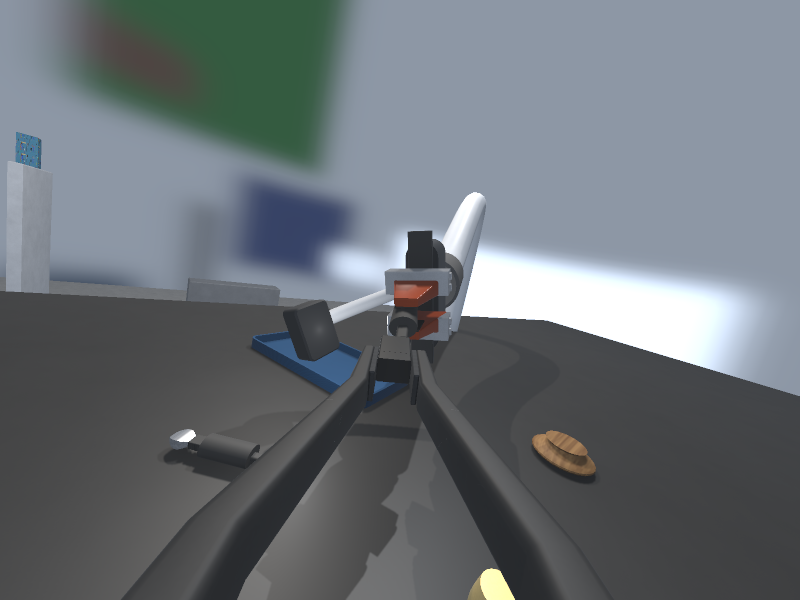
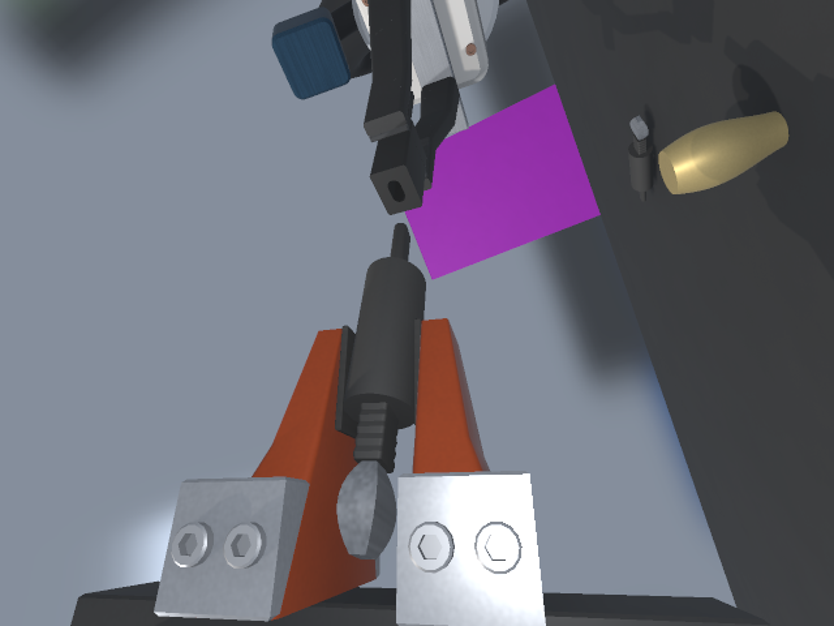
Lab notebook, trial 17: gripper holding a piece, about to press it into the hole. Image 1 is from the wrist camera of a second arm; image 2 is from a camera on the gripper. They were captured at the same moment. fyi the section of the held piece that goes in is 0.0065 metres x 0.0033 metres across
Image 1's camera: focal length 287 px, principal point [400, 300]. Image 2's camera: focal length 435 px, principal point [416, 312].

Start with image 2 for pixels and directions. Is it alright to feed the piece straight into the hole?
No. Swing the piece's rear end 4 degrees towards the camera, pivoting on its tip. Twist it 8 degrees counterclockwise, as seen from its rear end. Move the piece 3 mm left and 2 mm towards the camera. Then slide it straight in.
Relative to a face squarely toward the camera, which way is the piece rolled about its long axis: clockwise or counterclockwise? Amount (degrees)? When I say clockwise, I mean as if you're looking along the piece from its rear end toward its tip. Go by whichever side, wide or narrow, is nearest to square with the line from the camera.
Counterclockwise, 20 degrees
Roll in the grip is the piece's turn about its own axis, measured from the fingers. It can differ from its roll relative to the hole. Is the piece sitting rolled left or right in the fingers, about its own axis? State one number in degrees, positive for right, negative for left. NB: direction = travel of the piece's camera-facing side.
0
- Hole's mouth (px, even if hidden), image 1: [394, 346]
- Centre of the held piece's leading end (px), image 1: [401, 339]
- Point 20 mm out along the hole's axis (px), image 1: [395, 331]
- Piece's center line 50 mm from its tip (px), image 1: [405, 309]
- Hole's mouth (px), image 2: [396, 191]
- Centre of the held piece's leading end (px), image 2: [402, 232]
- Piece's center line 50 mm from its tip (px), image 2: [379, 423]
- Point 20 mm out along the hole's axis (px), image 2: [388, 241]
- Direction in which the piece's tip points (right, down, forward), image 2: [0.07, -0.81, 0.59]
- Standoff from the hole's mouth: 13 mm
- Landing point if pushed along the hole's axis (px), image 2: [406, 199]
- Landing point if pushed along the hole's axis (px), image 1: [401, 349]
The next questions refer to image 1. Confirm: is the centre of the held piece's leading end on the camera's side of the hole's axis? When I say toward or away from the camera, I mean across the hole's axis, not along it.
No
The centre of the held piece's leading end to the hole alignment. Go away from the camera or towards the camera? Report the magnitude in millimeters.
Towards, 2 mm
